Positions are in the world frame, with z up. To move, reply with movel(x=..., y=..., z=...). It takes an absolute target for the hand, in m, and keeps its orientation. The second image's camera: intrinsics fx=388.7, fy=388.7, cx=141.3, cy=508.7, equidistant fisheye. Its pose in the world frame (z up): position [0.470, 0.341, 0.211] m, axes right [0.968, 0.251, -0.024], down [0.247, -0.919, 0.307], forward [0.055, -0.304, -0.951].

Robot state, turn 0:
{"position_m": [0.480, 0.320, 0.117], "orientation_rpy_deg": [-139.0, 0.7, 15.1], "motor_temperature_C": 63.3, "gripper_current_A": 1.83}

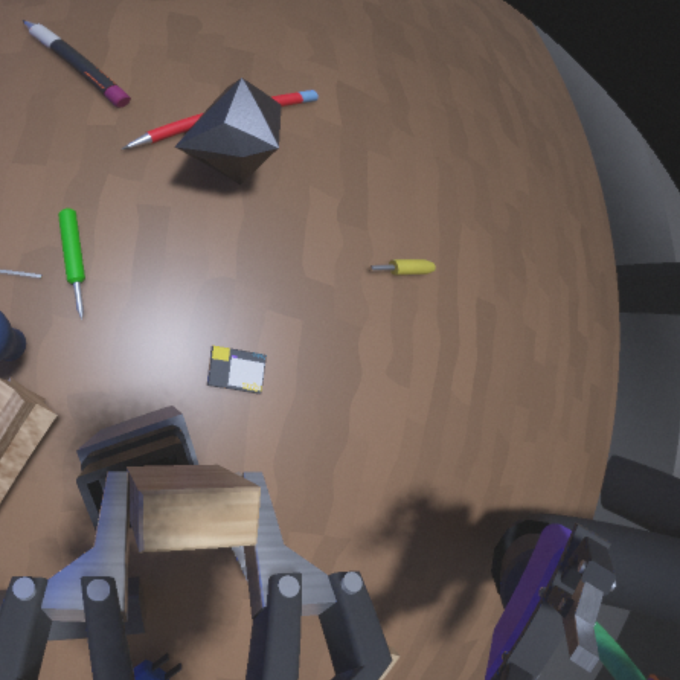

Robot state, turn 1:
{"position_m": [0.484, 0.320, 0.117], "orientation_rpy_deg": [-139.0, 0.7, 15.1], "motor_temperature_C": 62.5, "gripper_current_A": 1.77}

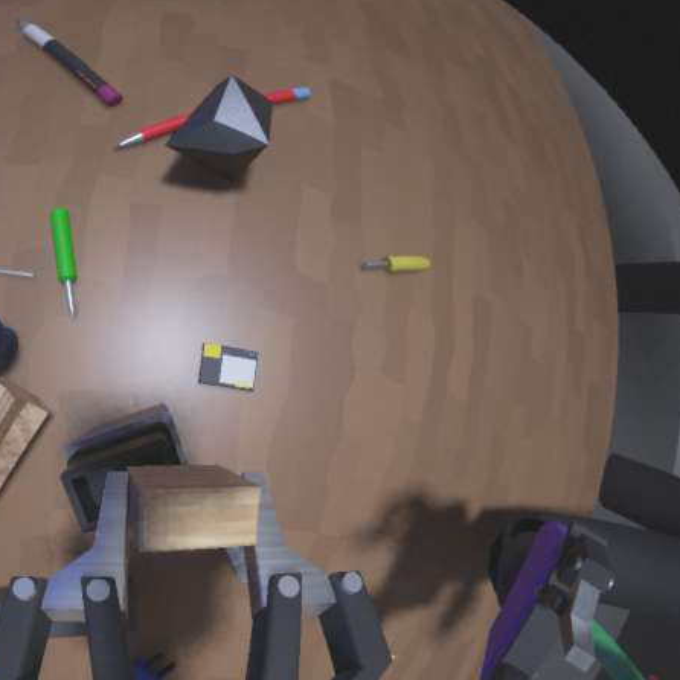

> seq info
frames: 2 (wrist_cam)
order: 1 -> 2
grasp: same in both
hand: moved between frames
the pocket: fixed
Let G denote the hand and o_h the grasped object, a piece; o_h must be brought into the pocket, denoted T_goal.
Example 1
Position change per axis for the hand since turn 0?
[0.004, 0.000, 0.000]
